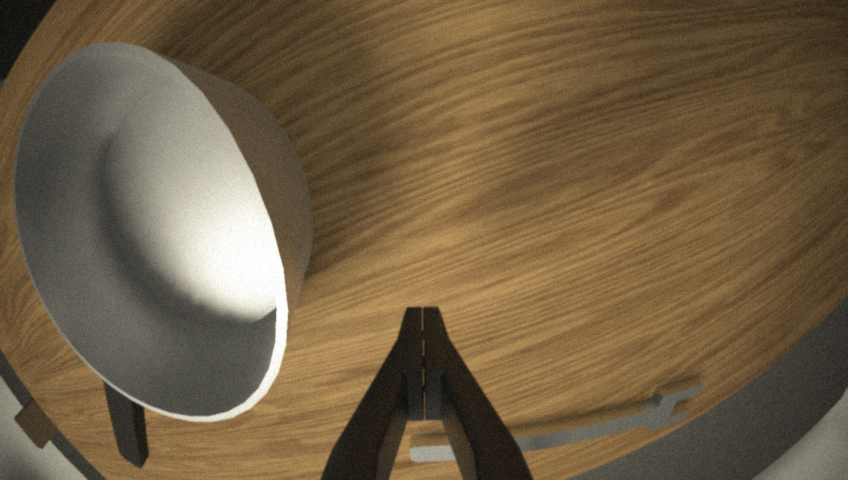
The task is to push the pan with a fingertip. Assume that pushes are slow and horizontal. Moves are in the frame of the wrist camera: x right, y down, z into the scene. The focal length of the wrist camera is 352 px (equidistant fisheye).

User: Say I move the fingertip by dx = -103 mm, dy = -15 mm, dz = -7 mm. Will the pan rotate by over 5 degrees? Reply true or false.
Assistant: false
